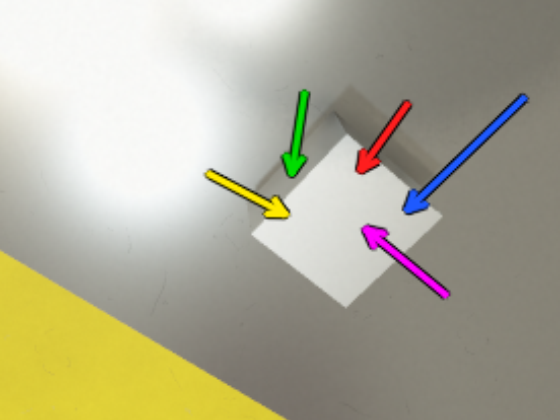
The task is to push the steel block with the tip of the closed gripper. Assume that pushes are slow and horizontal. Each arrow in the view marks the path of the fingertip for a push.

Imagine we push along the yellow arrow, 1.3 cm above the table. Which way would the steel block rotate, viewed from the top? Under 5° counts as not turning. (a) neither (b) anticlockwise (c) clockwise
b
